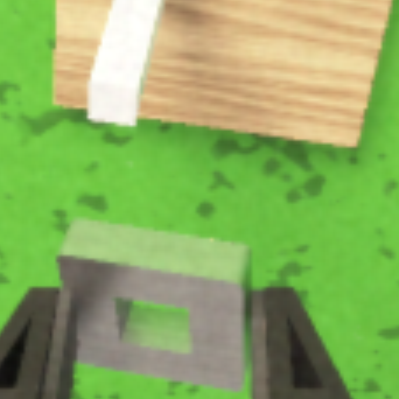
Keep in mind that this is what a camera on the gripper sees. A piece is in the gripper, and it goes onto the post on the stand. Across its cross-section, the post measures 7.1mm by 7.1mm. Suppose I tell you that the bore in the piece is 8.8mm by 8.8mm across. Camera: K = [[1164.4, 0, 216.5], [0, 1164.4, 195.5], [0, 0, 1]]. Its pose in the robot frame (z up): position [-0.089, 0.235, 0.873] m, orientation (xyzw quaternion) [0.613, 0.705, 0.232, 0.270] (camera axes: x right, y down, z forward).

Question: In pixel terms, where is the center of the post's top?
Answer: (112, 103)
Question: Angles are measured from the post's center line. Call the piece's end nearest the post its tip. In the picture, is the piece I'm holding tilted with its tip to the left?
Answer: No
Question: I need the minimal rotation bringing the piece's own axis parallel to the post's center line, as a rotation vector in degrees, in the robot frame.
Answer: [-6, -6, 0]
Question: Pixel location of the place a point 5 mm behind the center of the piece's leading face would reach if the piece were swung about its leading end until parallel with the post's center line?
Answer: (160, 318)
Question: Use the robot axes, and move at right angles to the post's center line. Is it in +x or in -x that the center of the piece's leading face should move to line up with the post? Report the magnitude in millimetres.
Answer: 4.2 mm +x
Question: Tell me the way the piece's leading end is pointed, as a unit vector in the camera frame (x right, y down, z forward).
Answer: [0.22, -0.72, 0.66]
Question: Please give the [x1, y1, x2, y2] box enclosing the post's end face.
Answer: [88, 81, 137, 125]
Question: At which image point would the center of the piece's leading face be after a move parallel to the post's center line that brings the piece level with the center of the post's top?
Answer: (200, 93)
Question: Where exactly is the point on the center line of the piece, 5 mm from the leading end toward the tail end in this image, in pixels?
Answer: (155, 320)
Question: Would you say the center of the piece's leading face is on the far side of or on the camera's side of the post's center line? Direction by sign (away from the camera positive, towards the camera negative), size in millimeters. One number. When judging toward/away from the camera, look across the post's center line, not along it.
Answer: -5.5
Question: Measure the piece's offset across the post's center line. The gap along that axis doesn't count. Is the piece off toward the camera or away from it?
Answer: toward
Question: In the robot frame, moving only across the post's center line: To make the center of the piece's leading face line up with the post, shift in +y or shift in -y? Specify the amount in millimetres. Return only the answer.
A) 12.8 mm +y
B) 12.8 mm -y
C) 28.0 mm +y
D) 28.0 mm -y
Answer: B
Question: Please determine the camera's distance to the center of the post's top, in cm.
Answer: 17.5 cm
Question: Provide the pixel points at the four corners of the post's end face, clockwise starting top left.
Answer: (89, 81), (137, 87), (135, 125), (88, 119)
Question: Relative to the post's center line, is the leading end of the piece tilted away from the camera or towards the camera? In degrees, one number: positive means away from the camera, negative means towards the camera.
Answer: -7
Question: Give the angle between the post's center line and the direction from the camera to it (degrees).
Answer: 38
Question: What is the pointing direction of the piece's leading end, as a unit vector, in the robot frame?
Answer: [-0.11, 0.11, -0.99]
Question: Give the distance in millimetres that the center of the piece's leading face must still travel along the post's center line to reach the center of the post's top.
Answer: 39.6 mm
